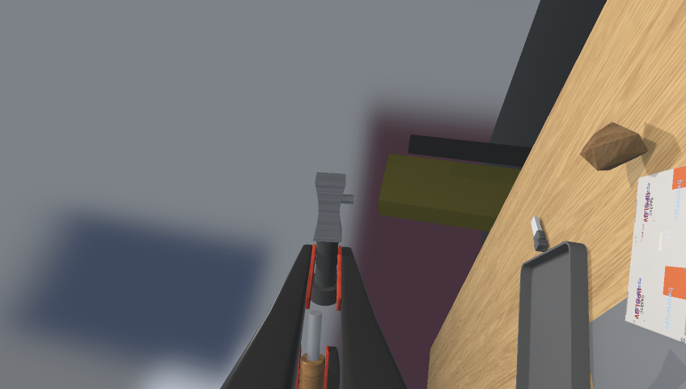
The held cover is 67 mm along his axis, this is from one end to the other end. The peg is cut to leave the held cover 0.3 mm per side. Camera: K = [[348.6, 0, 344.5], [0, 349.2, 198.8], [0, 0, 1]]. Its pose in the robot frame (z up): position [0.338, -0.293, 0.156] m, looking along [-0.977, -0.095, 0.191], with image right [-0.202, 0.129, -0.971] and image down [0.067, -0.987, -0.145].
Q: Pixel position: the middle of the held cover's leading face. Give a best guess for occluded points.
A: (324, 295)

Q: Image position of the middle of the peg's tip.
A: (315, 312)

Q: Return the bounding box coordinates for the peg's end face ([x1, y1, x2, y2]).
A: [309, 310, 321, 315]

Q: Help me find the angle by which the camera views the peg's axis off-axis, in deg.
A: 67°

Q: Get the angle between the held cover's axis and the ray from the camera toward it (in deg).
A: 50°

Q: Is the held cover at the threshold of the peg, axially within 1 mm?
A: No

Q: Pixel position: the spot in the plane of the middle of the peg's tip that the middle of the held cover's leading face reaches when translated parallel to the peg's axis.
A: (323, 313)

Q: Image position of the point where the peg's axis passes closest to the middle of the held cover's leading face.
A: (316, 294)

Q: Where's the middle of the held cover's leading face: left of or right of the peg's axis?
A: Right

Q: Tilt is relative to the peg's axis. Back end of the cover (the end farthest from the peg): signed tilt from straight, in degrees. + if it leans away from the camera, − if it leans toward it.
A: -20°

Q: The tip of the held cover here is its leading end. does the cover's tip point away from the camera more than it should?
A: yes

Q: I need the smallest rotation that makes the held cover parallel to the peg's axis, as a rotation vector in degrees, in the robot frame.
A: [4, -1, 20]

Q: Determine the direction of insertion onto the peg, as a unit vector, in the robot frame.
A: [0.00, -1.00, -0.07]

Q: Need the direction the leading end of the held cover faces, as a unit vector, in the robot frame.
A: [-0.34, -0.94, 0.01]

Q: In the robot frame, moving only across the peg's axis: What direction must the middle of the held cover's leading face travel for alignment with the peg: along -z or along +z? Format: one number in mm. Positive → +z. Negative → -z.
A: +4.2
